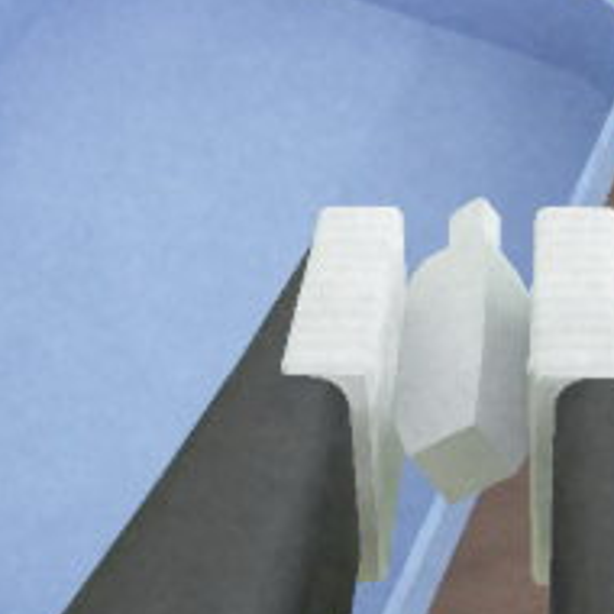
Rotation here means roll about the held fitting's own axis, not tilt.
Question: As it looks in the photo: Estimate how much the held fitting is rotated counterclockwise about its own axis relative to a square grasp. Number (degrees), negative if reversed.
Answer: +31
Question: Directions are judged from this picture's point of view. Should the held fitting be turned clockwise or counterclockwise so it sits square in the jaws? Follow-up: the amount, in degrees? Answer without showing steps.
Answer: clockwise, 31°
